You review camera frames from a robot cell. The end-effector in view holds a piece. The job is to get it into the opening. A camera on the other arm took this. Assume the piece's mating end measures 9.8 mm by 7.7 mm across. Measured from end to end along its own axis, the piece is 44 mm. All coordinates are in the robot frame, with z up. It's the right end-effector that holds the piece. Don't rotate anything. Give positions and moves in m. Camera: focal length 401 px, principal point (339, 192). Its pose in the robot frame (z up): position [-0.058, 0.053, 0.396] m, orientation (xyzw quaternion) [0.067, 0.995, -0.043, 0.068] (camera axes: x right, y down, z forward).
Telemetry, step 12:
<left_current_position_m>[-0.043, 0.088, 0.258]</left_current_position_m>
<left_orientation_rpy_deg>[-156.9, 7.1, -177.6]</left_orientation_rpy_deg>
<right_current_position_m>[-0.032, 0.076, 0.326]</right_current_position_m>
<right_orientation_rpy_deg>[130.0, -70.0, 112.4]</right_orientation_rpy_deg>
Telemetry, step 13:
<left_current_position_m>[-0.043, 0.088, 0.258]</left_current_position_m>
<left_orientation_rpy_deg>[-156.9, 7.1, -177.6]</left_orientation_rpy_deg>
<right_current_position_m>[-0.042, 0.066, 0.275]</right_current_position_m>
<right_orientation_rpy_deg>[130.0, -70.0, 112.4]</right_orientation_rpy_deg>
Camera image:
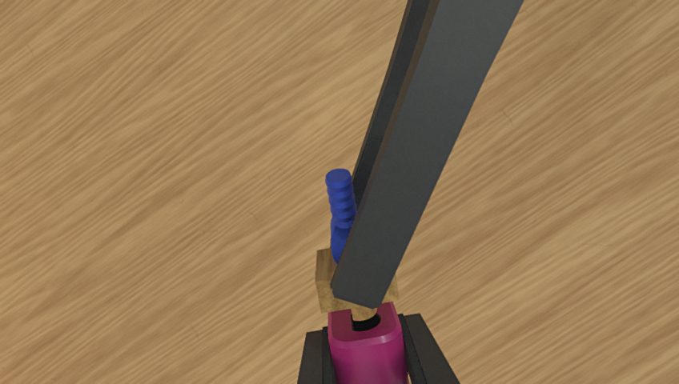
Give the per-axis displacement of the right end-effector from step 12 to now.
[-0.010, -0.010, -0.051]
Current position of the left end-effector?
[-0.043, 0.088, 0.258]
